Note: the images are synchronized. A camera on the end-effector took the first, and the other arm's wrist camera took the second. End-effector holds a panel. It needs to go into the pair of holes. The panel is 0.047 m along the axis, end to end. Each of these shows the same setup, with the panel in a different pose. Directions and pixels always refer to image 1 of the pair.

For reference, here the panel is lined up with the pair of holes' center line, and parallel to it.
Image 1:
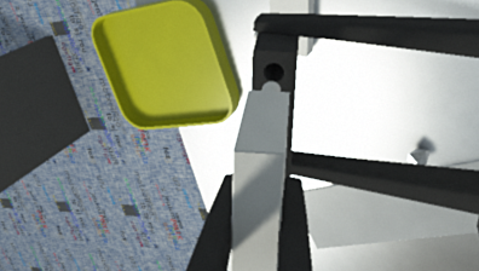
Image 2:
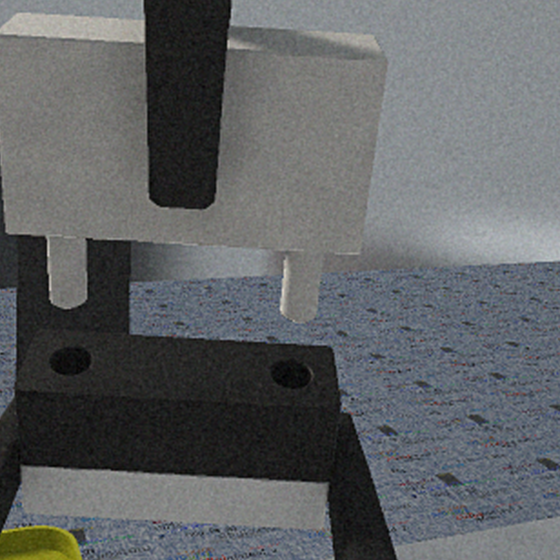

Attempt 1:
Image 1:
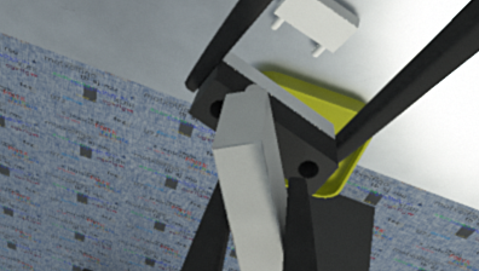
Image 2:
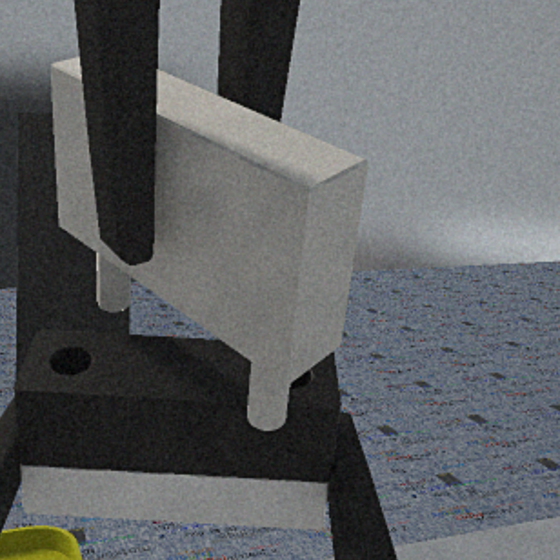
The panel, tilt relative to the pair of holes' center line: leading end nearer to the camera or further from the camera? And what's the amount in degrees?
Further, 2°

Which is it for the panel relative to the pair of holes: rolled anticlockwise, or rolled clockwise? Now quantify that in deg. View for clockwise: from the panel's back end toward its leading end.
Clockwise, 43°

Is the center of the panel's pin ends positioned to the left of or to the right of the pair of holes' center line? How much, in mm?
Left, 0.1 mm

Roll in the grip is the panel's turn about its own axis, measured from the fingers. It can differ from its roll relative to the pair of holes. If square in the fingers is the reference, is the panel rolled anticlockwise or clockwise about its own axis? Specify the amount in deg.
Anticlockwise, 12°

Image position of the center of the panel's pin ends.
x=264, y=142

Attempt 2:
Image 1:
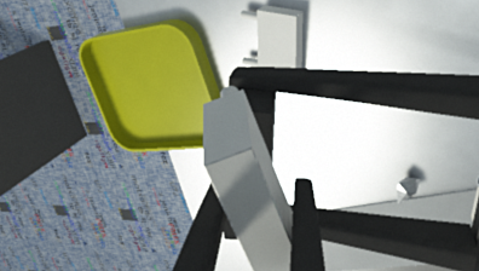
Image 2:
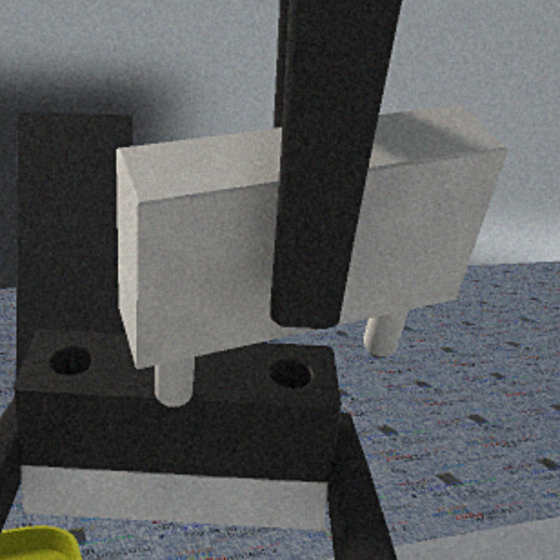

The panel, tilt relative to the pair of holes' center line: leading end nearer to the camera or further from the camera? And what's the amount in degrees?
Further, 3°

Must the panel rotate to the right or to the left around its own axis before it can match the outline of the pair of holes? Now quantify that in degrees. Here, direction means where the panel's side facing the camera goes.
Right, 21°

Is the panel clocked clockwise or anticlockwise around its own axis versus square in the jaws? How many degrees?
Anticlockwise, 21°

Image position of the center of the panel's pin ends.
x=249, y=140
